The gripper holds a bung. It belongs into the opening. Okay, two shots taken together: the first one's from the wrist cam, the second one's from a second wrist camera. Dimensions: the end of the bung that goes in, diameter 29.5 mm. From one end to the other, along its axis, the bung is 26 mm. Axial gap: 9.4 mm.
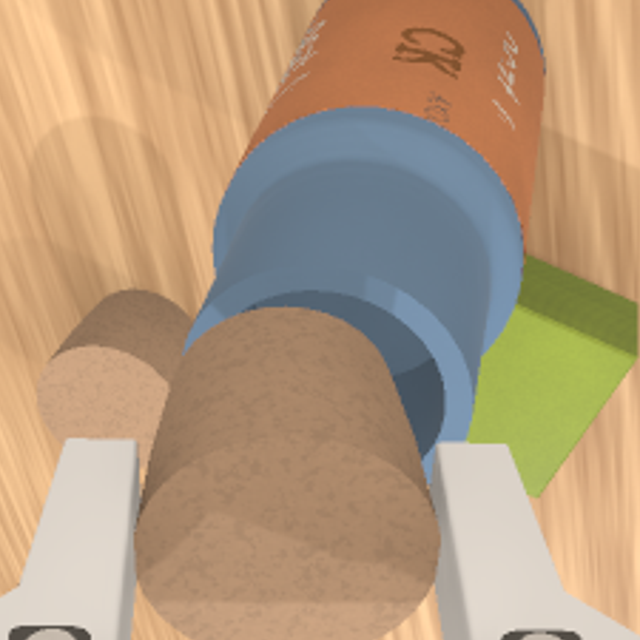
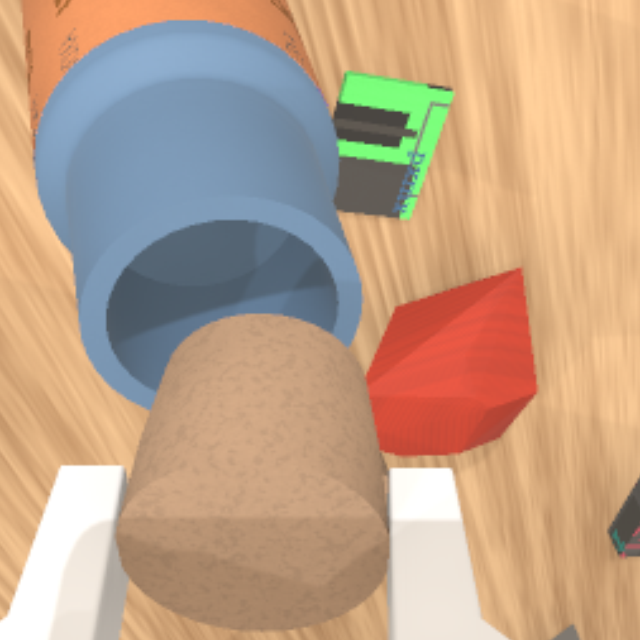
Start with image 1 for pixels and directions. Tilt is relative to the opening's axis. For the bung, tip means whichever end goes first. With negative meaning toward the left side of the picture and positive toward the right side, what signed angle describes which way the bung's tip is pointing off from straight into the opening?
-12°
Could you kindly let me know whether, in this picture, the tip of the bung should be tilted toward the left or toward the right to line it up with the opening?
The tip should be tilted toward the right.
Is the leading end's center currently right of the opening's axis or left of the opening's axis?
Left
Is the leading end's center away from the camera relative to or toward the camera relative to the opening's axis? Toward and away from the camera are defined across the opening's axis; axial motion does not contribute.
Toward
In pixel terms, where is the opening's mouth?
[323, 396]
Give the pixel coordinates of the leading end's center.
[281, 402]
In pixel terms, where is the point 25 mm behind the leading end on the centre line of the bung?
[286, 548]
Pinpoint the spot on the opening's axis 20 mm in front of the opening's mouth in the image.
[292, 498]
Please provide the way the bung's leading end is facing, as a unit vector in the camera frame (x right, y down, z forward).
[0.00, -0.66, 0.75]
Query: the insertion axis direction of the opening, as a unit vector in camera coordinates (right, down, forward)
[0.22, -0.64, 0.74]
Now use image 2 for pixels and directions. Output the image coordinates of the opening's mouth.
[224, 318]
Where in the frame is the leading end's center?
[266, 392]
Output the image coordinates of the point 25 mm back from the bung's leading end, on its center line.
[255, 543]
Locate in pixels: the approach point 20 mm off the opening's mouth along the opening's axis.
[249, 425]
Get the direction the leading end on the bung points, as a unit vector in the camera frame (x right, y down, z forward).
[-0.01, -0.76, 0.65]
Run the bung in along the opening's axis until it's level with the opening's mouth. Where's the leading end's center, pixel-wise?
[254, 345]
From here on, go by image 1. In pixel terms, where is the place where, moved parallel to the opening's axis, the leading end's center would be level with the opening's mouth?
[296, 358]
